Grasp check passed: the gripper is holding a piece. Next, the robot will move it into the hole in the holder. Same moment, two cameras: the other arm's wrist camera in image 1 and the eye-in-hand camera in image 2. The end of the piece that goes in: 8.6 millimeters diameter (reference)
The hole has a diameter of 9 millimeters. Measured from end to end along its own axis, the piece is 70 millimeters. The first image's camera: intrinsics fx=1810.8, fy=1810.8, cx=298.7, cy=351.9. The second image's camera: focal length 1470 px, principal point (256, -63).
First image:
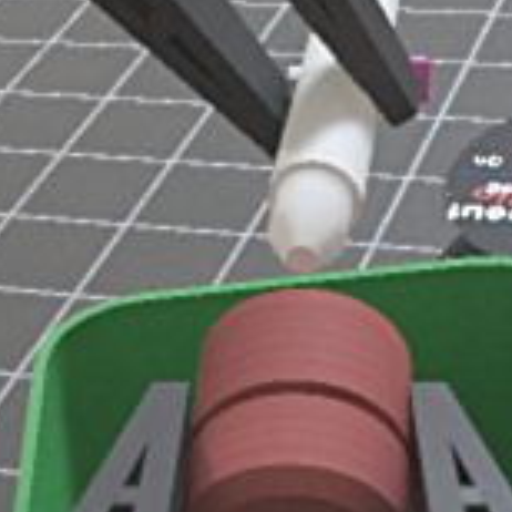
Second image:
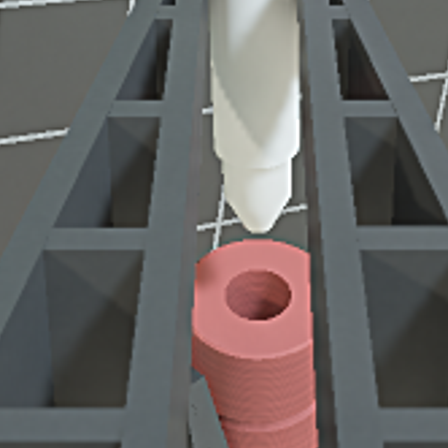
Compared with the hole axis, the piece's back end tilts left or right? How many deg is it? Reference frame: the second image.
Left, 1°
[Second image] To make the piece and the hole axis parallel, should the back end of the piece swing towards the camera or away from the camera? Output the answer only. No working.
Towards
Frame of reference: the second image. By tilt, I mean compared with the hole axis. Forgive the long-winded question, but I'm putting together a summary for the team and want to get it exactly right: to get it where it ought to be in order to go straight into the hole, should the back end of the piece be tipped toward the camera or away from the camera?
Toward
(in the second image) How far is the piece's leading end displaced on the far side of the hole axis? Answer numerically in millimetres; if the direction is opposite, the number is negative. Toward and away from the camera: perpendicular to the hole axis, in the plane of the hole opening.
-2
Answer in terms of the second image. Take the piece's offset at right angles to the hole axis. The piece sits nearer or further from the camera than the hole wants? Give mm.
Nearer, 2 mm.
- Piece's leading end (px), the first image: (301, 260)
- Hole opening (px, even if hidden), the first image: (305, 366)
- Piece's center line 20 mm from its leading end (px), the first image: (322, 168)
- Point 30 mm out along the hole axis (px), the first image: (317, 184)
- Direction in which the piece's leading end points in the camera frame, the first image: [-0.12, 0.57, -0.81]
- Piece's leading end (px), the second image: (258, 224)
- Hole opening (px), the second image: (258, 294)
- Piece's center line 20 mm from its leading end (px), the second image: (255, 90)
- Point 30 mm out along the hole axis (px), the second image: (258, 126)
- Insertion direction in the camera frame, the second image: [0.00, 0.83, 0.56]
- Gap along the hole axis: 15 mm
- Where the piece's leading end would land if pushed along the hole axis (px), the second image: (258, 304)
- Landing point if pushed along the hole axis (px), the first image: (295, 355)
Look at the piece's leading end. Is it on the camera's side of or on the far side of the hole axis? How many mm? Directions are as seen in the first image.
Camera's side, 1 mm
